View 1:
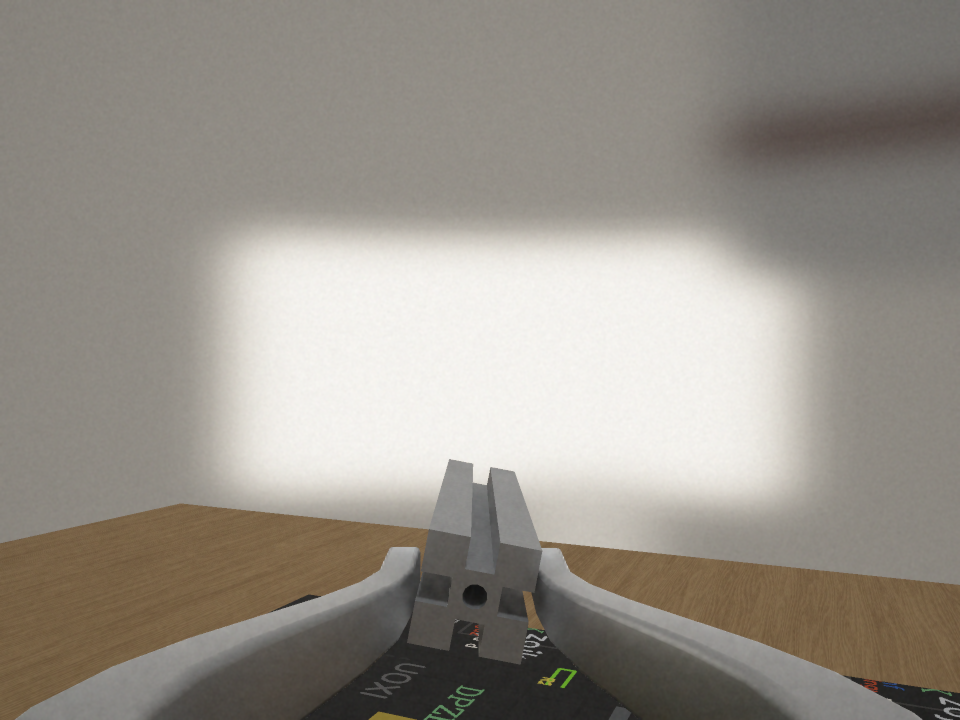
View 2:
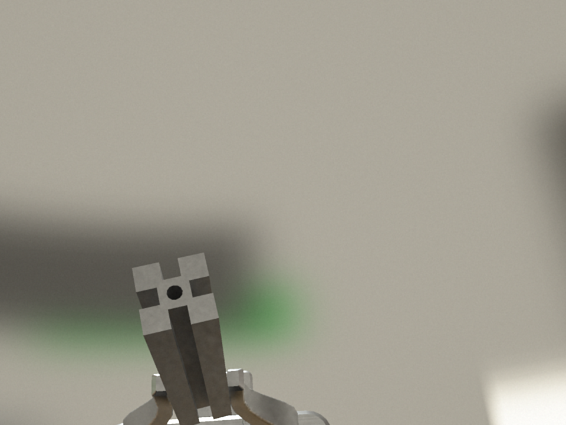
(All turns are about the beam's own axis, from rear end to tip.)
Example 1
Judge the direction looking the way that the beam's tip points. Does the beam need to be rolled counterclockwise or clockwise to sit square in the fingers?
Counterclockwise
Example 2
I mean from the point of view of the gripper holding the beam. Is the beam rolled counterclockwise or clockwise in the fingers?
Clockwise
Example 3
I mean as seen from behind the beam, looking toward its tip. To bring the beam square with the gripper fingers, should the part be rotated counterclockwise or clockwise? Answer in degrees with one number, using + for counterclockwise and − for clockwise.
+10
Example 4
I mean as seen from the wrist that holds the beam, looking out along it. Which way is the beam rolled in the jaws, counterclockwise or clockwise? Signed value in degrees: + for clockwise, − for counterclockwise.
+10
